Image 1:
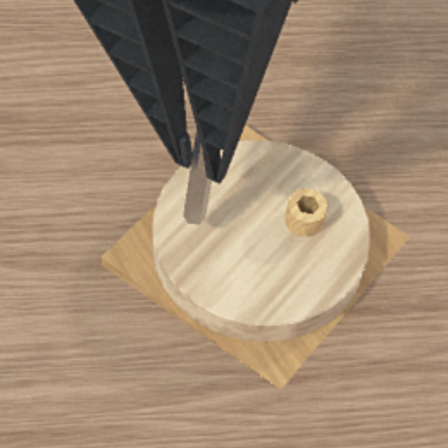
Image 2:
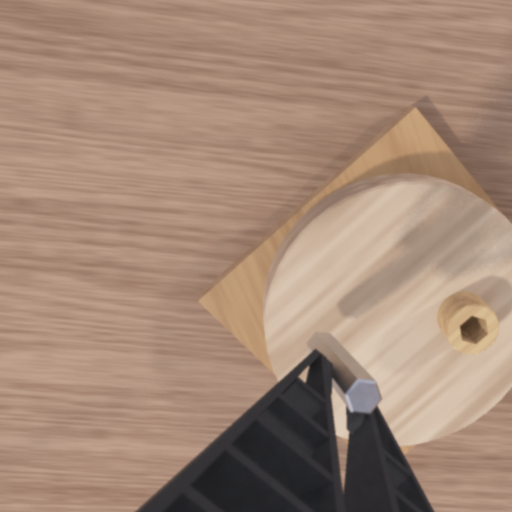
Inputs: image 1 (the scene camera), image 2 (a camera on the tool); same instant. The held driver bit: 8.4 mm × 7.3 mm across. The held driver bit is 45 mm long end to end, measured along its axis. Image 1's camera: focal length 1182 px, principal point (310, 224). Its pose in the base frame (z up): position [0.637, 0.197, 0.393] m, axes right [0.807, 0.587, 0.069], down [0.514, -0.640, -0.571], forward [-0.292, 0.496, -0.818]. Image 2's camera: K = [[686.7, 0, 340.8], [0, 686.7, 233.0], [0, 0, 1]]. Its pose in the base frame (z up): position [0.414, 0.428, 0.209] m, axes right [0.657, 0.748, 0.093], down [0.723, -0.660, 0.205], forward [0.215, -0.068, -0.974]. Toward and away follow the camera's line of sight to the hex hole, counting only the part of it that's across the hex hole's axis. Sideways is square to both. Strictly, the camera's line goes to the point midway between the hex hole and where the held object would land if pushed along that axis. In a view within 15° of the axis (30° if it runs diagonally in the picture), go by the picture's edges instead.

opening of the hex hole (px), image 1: (308, 204)
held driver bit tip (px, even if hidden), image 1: (194, 217)
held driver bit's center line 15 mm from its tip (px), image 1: (198, 189)
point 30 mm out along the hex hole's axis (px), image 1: (318, 159)
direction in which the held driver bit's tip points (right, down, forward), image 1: [-0.18, 0.67, 0.72]
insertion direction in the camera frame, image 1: [-0.13, 0.53, 0.84]
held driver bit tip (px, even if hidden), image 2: (320, 344)
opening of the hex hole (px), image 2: (473, 330)
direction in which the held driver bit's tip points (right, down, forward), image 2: [-0.23, -0.09, 0.97]
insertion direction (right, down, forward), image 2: [-0.14, -0.26, 0.96]
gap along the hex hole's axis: 1.8 mm
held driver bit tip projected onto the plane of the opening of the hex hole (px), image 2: (319, 342)
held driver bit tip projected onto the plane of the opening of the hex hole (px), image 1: (193, 220)
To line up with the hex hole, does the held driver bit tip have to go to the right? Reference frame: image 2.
yes
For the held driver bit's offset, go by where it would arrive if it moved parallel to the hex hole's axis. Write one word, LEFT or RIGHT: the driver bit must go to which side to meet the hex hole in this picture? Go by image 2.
RIGHT
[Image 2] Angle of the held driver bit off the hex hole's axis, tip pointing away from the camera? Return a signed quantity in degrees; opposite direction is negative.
6
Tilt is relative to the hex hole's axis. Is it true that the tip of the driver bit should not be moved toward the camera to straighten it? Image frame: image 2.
No
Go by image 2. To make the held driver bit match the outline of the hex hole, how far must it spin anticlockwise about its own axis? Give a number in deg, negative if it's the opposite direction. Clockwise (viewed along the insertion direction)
-6
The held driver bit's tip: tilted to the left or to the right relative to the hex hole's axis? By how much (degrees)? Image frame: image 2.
9 degrees left
